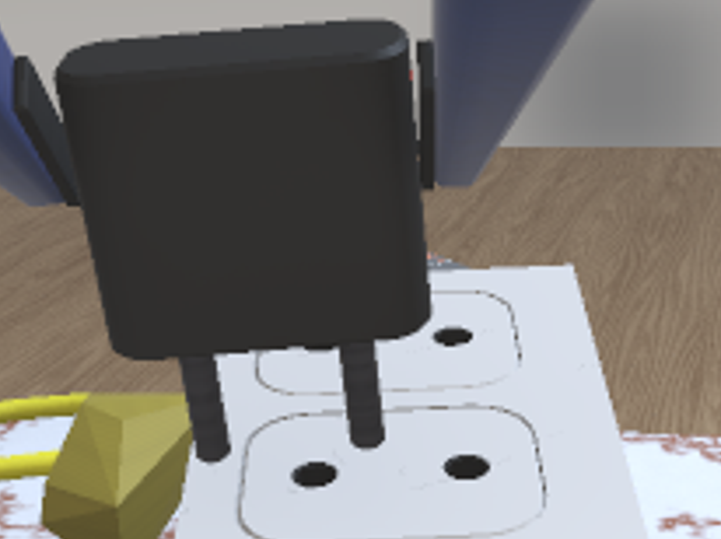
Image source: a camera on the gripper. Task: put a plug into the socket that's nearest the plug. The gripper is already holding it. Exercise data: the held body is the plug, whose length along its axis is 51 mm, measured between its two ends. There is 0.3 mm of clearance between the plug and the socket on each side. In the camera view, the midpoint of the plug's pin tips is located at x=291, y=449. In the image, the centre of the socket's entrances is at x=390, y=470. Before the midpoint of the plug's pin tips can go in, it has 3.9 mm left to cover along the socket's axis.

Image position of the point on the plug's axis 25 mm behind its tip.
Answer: x=264, y=266
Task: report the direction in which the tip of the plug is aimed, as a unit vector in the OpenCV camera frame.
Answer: [0.07, 0.86, 0.51]
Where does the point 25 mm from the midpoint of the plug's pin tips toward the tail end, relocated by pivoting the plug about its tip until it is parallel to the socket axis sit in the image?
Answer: x=273, y=265
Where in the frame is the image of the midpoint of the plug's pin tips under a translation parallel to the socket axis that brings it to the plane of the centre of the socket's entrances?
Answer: x=293, y=475
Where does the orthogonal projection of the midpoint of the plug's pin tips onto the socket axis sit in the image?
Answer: x=389, y=444
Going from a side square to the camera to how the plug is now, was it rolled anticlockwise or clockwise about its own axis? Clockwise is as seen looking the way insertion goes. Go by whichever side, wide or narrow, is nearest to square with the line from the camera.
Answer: clockwise
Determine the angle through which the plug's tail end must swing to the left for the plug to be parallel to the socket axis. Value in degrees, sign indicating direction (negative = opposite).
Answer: -2
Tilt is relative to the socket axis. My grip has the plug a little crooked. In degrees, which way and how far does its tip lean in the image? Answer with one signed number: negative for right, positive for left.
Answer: -2°
